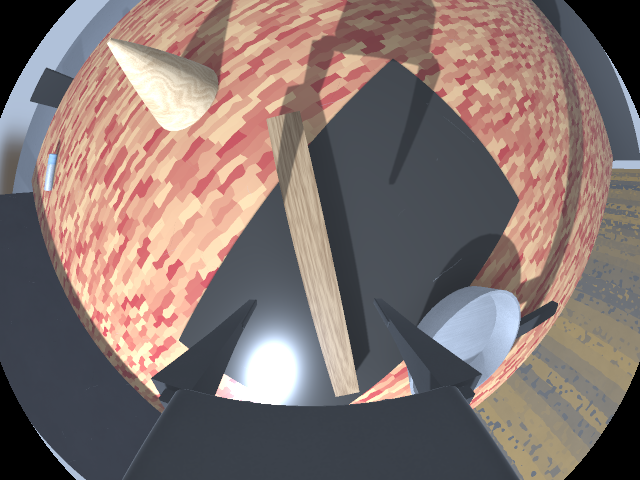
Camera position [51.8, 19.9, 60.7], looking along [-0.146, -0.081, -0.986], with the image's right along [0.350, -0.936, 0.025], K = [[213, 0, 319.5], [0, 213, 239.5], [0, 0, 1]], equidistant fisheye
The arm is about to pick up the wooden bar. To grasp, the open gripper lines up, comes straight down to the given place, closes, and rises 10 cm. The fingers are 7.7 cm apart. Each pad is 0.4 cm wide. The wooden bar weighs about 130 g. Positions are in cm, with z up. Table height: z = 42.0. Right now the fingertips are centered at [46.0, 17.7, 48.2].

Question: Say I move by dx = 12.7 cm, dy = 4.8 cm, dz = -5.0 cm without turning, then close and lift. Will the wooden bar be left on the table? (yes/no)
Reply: yes

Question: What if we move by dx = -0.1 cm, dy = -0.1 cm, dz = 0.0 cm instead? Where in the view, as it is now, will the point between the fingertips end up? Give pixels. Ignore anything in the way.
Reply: [316, 305]

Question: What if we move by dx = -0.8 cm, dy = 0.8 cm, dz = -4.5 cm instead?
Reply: [302, 284]
